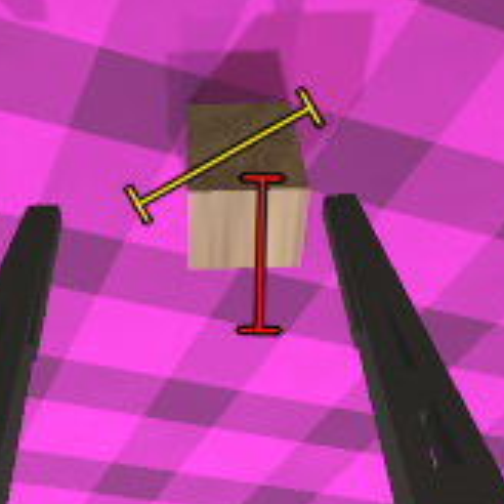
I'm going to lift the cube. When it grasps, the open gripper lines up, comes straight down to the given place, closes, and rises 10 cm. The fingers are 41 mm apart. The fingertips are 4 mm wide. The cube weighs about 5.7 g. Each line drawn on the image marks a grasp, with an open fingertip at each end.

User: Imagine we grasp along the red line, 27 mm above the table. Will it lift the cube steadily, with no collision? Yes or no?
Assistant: No
